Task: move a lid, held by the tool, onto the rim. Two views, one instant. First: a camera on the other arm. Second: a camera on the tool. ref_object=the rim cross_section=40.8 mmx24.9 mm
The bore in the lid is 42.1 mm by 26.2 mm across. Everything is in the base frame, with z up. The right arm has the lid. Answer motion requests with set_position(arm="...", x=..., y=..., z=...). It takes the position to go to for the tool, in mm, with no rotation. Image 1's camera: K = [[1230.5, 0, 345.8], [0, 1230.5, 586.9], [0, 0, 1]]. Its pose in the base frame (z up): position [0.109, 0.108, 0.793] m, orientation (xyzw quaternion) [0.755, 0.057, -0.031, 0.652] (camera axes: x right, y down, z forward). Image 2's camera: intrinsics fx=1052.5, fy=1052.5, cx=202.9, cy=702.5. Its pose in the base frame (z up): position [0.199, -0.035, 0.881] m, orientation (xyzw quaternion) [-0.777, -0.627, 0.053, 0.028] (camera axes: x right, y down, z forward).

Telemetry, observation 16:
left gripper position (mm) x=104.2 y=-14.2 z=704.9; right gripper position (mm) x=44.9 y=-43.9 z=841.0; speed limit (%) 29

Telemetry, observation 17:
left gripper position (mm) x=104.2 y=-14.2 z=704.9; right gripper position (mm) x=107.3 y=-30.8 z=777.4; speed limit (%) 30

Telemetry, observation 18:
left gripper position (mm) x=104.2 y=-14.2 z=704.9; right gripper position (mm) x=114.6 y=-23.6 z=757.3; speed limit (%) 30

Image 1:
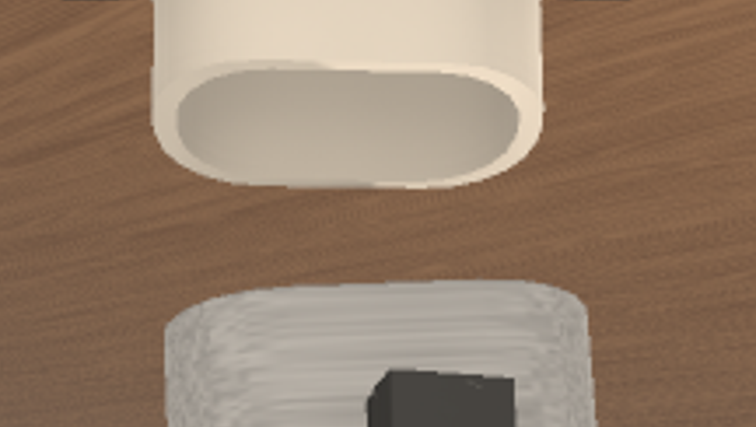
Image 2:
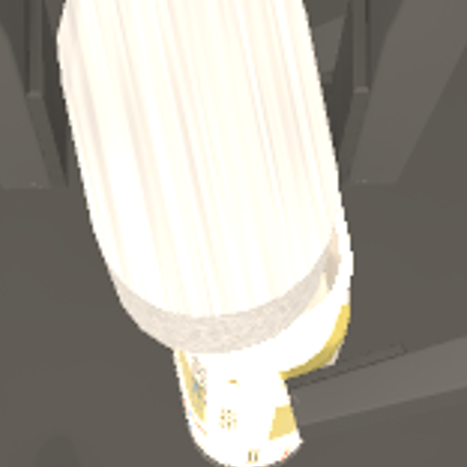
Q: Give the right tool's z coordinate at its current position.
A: 757.3
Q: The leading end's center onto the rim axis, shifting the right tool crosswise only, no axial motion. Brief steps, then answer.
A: Now at x=114.6 y=-23.6 z=757.3
Move by x=-3.2 y=9.7 z=0.2
x: 114.6 - 3.2 = 111.4
y: -23.6 + 9.7 = -13.9
z: 757.3 + 0.2 = 757.5
Final answer: set_position(arm="right", x=111.4, y=-13.9, z=757.5)
